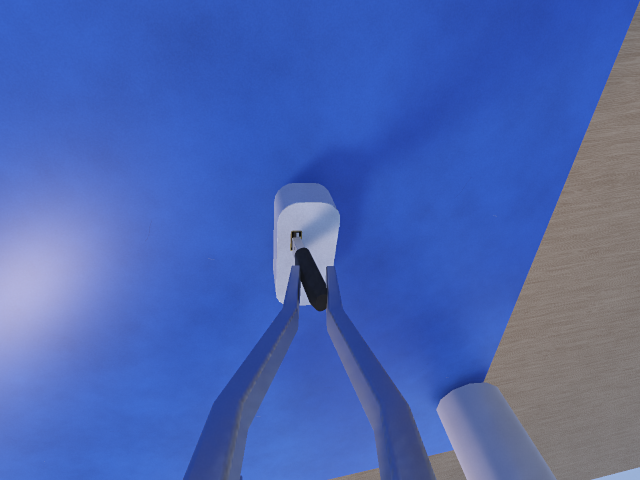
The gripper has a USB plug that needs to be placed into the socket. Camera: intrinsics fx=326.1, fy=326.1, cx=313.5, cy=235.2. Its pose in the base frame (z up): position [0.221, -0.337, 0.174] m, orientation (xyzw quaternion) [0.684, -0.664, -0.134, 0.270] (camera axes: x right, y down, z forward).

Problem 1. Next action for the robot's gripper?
Swing the USB plug's rear end 7 deg left, pivoting on its tip. Turn it 4 deg clockwise, as seen from its rear end. Shift the USB plug 0.5 mm right and 1.9 mm towards the camera. Then push it straight in.

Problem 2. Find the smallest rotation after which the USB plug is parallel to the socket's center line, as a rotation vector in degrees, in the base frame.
[-7, 0, 0]

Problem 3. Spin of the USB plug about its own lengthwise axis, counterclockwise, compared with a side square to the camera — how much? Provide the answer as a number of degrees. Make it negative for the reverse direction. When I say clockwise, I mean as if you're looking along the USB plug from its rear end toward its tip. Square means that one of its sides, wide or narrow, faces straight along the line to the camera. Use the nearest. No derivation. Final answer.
-19

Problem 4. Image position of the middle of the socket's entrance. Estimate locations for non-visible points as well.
(296, 240)

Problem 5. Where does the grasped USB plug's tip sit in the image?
(296, 245)

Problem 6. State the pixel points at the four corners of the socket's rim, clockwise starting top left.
(292, 231), (301, 231), (299, 249), (291, 250)

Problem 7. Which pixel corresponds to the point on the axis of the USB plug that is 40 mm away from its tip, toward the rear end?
(318, 294)

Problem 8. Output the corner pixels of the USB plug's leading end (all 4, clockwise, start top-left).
(292, 237), (300, 236), (300, 253), (292, 255)

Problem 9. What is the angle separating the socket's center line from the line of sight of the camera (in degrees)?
35 deg

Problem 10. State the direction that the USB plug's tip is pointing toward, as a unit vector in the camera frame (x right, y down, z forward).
[-0.30, -0.54, 0.79]

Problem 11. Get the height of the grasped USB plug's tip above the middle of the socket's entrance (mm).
2.0 mm

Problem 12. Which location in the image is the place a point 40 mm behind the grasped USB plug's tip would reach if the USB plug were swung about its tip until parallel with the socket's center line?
(307, 295)

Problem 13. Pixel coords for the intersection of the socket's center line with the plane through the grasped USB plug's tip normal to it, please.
(296, 242)

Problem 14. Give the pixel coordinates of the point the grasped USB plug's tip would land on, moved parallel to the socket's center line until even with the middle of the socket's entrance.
(295, 243)
